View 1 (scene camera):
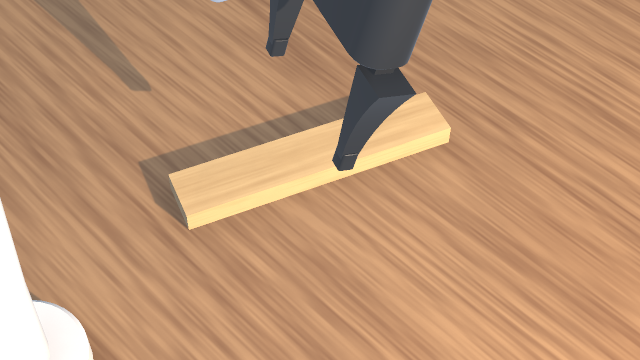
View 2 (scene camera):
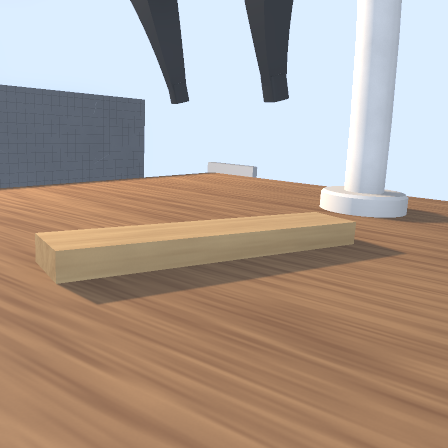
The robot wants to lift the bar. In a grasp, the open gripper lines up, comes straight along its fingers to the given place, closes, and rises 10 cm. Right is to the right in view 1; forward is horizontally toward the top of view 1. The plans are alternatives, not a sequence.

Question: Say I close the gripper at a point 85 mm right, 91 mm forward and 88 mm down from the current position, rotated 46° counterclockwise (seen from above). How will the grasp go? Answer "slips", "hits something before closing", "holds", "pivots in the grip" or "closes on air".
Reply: slips

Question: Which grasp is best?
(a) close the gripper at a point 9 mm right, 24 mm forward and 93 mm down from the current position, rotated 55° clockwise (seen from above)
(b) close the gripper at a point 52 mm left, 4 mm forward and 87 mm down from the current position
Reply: (b)

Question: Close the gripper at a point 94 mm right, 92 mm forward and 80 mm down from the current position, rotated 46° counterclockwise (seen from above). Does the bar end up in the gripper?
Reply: No.

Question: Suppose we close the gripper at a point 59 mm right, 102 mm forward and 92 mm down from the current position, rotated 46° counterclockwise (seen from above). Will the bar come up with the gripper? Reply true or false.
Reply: false

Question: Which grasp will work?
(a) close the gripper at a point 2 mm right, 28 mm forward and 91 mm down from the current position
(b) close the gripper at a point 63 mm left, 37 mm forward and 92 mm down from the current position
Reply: (a)

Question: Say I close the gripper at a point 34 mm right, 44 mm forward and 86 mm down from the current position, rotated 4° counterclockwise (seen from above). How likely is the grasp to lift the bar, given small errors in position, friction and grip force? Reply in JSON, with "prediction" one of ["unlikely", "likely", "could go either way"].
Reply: {"prediction": "likely"}

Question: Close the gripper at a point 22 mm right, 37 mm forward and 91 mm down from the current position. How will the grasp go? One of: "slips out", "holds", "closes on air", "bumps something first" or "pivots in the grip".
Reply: holds

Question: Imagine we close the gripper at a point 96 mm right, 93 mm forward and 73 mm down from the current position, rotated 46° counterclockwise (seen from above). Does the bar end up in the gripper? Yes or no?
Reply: No

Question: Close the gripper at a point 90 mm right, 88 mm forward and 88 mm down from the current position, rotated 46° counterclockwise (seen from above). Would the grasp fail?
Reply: Yes

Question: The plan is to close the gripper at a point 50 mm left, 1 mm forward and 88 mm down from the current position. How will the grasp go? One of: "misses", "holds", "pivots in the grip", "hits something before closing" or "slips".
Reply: holds
